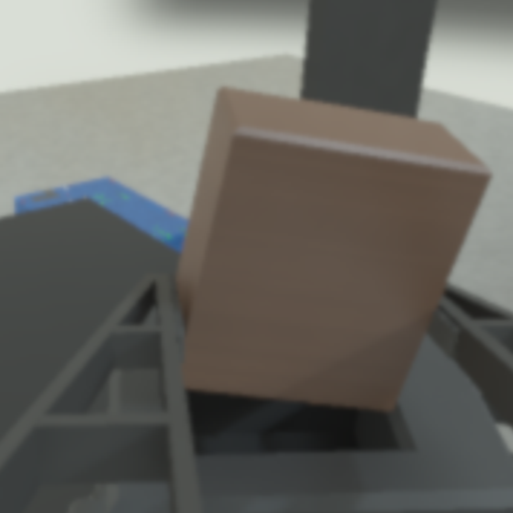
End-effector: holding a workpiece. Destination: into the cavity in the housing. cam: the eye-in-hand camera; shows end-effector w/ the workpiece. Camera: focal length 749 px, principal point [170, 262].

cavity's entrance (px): [279, 400]
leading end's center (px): [273, 365]
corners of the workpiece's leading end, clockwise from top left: [171, 324], [356, 346], [385, 410], [177, 387]
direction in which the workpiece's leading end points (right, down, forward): [-0.18, 0.86, 0.48]
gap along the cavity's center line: 6.3 mm
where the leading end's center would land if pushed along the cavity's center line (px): [270, 390]
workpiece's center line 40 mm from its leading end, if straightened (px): [297, 175]

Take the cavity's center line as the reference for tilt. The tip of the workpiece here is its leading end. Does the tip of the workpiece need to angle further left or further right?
Further right

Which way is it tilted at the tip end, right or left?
left

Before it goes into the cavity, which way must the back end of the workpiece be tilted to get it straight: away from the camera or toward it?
The back end must be tilted 7° toward the camera.

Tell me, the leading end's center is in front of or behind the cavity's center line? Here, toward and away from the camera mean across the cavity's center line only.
behind

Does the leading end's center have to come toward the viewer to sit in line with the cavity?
yes

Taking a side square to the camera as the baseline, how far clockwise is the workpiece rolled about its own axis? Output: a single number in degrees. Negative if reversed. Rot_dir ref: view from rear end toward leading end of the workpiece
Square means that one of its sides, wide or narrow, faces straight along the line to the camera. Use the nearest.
-20
